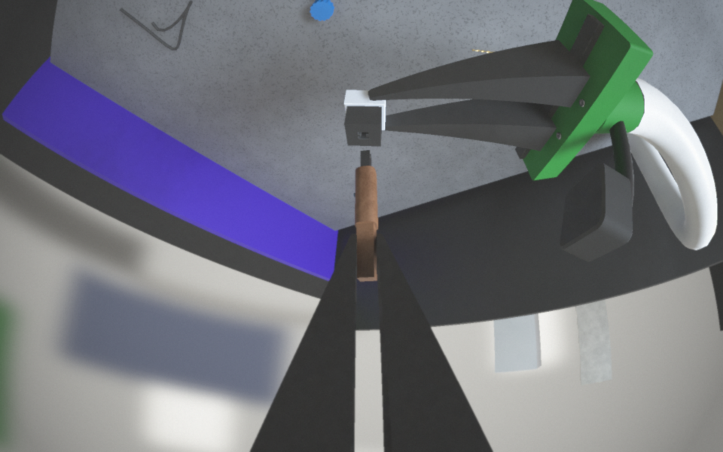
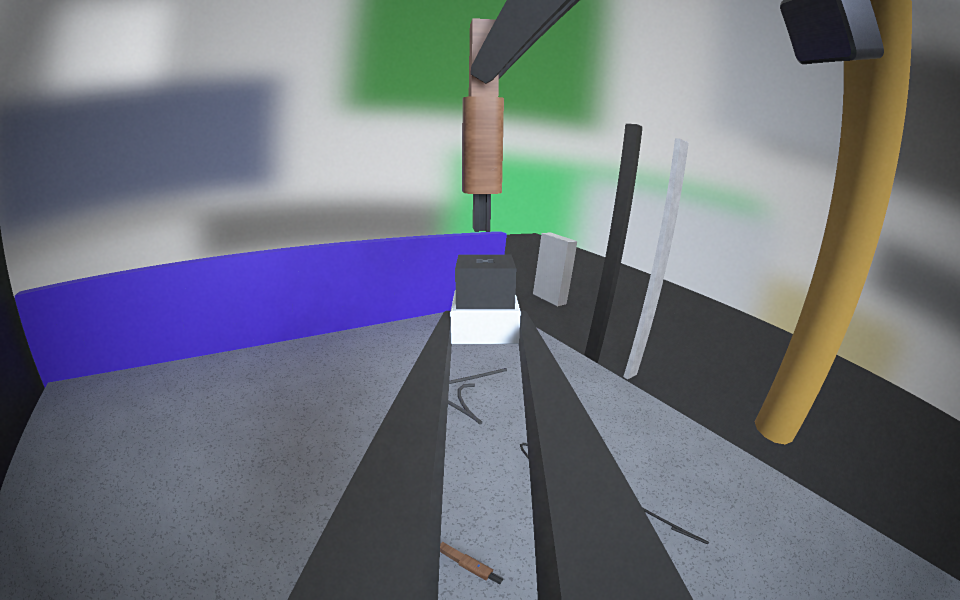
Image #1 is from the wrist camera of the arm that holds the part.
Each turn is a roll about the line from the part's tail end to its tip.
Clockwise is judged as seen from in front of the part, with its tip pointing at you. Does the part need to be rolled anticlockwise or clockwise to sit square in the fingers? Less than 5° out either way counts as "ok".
Anticlockwise
